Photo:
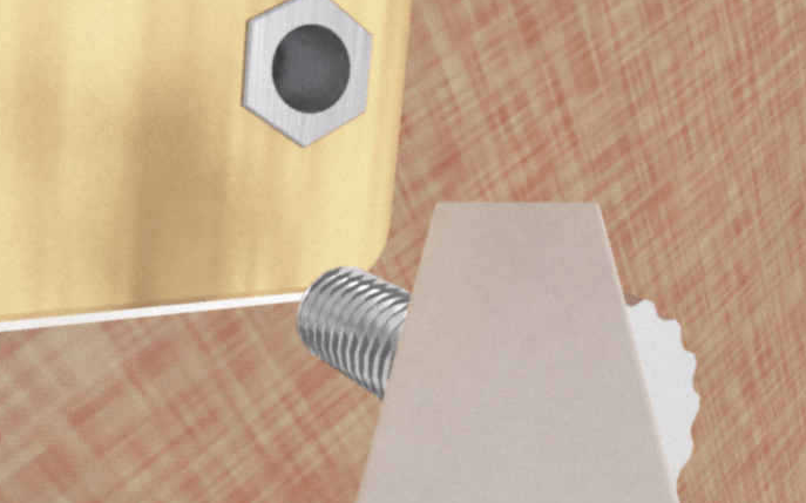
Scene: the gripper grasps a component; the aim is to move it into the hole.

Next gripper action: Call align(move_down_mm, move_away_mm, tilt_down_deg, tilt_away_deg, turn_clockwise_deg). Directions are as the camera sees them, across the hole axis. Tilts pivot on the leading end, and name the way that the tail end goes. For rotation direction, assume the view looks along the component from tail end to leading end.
align(-28.9, 3.4, 0, 2, 0)

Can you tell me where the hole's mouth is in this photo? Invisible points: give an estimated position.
(312, 69)

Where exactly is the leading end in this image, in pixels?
(338, 311)

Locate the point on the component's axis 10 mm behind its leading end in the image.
(382, 337)

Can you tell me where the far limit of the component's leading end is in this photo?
(376, 321)

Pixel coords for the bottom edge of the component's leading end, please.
(321, 356)

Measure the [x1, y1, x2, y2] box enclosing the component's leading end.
[294, 265, 379, 357]

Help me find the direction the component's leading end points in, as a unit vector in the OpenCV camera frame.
[-0.63, -0.23, 0.74]

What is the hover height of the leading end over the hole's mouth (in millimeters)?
31.0 mm

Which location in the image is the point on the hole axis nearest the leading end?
(440, 96)

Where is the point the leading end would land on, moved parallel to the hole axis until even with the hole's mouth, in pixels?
(223, 249)
